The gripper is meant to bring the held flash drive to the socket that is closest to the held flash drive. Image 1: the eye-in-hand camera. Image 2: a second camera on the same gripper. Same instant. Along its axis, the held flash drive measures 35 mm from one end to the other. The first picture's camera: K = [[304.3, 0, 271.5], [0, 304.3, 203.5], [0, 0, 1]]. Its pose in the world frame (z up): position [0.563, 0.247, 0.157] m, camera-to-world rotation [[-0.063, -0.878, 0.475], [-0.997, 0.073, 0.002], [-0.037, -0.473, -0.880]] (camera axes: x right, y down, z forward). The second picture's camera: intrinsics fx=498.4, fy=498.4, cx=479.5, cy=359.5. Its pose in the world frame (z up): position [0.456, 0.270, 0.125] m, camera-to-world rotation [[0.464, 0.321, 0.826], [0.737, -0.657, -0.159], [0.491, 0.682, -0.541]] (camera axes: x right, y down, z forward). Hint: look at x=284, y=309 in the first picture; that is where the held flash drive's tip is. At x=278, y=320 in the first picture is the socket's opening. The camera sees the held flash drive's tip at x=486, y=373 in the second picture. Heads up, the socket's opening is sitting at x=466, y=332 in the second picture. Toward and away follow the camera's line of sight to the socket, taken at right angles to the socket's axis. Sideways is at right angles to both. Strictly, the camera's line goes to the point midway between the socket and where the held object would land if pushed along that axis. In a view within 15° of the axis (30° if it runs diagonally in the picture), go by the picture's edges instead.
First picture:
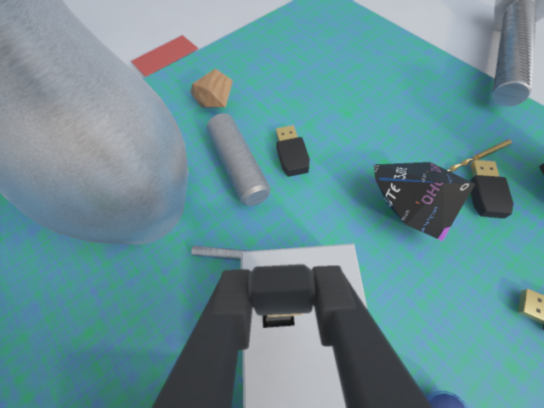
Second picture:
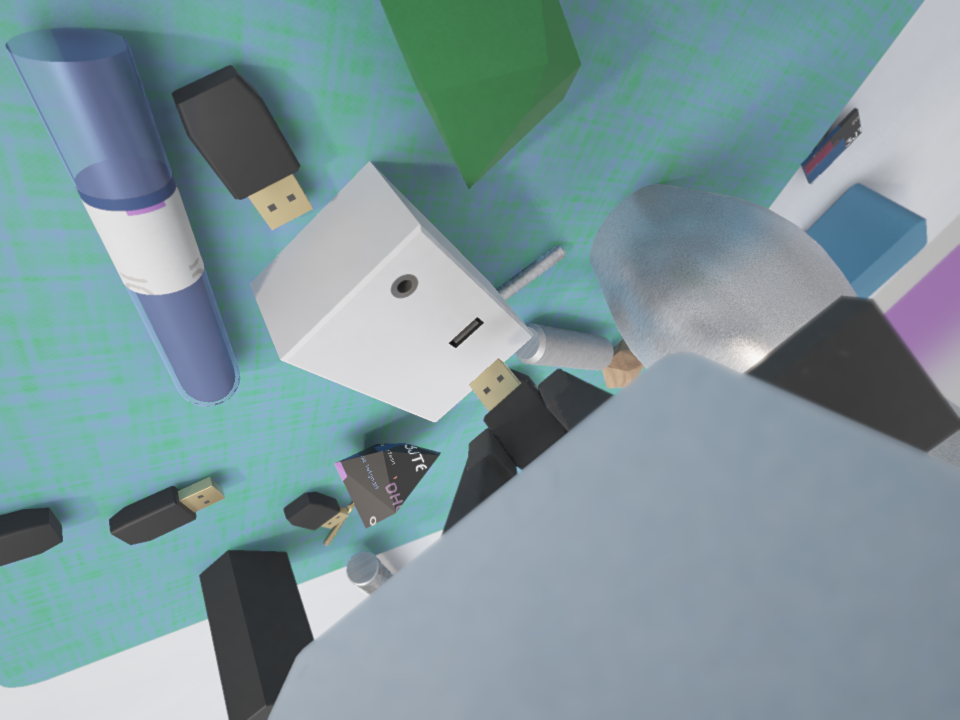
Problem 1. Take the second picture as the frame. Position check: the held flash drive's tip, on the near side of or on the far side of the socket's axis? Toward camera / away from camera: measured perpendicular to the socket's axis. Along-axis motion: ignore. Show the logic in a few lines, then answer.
Tip at x=486, y=373, socket at x=466, y=332
Gap along the axis ≈ 14.9 mm
Pushed straight in, it lands at x=462, y=340
Its miss has a component of 3.5 px to the far side
Scale that way ≈ 1.88 px/mm
Offset = 3.5 / 1.88 = 1.9 mm
Final answer: far side

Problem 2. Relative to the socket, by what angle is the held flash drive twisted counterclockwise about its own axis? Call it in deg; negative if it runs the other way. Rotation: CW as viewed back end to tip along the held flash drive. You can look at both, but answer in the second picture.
-2

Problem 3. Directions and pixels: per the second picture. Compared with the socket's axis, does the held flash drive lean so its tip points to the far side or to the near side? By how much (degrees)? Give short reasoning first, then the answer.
If it were straight, the held flash drive would be seen about 59° from end-on
It's seen about 62° from end-on
Its back end leans 62 - 59 = 3° to the far side, so its tip points to the near side
Final answer: near side, 3 degrees

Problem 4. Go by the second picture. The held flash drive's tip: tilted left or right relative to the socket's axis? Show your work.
Tip at x=486, y=373
20 mm back along its center line: x=524, y=422
If it were straight, that would be at x=522, y=423
The difference has a component of 2.7 px right
At about 3.6 px/mm, that's 2.7 / 3.6 = 0.8 mm
Its back end leans asin(0.8 / 20) = 2° that way, so its tip points left
Final answer: left

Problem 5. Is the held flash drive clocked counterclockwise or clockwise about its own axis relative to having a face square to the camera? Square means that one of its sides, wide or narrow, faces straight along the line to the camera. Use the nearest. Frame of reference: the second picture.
counterclockwise
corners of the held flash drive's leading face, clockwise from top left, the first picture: x=267, y=303, x=301, y=301, x=302, y=315, x=267, y=317
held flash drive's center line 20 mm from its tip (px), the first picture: x=282, y=293
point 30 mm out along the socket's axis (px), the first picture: x=276, y=306
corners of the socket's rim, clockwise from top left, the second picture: x=447, y=343, x=477, y=316, x=484, y=322, x=455, y=348
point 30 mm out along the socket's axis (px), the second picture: x=517, y=403
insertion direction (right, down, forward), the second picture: [-0.49, -0.68, 0.54]
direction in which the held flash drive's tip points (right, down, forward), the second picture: [-0.54, -0.68, 0.50]
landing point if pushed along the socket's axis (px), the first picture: x=284, y=315
